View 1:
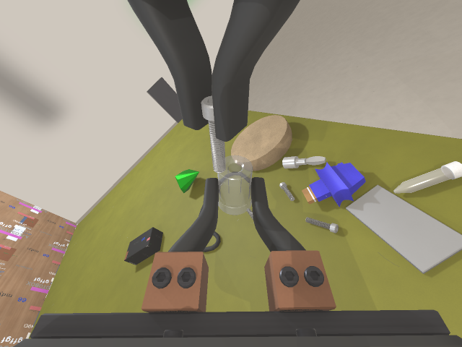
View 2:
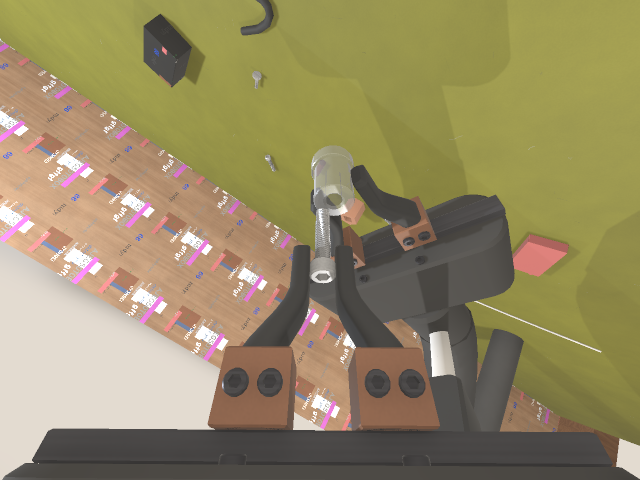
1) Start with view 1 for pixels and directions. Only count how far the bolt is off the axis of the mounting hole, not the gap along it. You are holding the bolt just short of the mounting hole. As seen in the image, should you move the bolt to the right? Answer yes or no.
Yes
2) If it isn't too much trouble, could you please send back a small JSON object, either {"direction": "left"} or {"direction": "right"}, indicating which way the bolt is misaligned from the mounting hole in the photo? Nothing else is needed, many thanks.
{"direction": "left"}
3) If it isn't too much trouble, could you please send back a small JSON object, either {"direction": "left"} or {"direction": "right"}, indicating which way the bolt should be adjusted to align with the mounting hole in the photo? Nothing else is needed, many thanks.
{"direction": "right"}
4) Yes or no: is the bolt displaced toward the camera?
Yes
